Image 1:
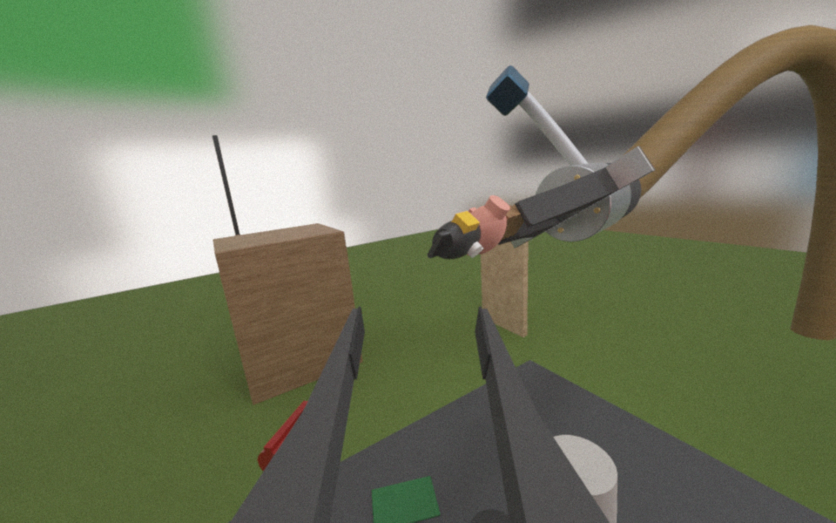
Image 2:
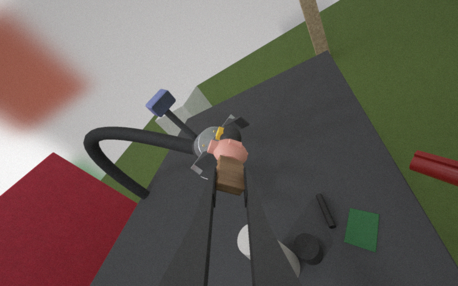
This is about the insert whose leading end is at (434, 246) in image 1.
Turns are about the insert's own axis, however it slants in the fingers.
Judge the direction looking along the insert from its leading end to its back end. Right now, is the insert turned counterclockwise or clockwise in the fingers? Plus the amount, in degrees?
counterclockwise, 21°
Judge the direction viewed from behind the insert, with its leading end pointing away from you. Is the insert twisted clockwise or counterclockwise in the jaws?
clockwise
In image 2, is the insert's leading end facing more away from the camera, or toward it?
away
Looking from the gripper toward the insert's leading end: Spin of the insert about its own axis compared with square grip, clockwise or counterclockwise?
clockwise
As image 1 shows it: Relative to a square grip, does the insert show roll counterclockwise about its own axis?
yes
